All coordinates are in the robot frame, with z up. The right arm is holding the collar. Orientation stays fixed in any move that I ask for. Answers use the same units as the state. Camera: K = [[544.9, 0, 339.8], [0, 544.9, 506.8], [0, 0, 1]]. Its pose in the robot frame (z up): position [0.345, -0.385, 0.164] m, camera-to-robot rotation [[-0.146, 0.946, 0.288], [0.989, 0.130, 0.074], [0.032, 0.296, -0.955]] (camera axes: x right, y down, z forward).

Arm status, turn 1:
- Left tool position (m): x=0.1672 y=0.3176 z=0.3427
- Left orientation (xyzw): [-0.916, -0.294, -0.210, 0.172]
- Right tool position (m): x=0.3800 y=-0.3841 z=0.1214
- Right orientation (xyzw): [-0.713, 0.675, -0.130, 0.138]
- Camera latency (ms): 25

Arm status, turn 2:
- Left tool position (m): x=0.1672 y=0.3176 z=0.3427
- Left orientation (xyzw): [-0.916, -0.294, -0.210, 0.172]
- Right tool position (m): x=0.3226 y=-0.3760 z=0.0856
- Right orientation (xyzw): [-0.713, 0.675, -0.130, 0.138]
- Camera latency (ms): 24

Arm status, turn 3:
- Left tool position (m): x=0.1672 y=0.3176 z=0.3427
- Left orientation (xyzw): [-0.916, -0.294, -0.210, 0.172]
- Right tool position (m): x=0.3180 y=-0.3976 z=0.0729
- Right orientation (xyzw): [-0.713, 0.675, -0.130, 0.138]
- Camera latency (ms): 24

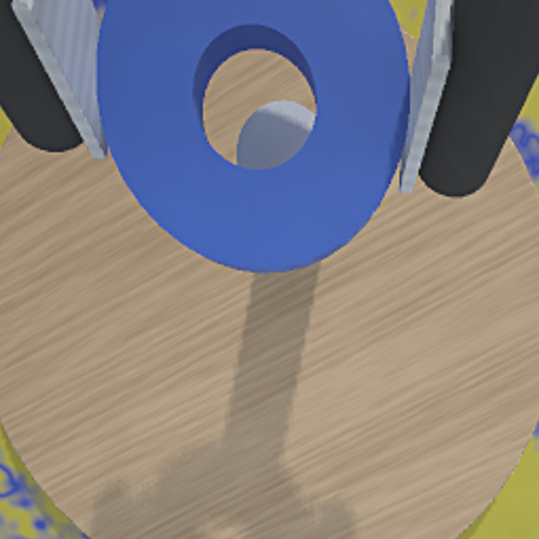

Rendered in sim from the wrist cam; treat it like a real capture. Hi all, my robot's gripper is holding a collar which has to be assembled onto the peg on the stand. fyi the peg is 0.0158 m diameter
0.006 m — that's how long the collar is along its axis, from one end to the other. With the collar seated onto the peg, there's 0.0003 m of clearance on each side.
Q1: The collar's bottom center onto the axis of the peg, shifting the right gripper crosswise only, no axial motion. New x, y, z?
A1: x=0.3193 y=-0.3947 z=0.0729

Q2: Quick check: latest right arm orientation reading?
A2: [-0.713, 0.675, -0.130, 0.138]

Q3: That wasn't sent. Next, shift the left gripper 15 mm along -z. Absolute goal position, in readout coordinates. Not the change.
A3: x=0.1672 y=0.3176 z=0.3277
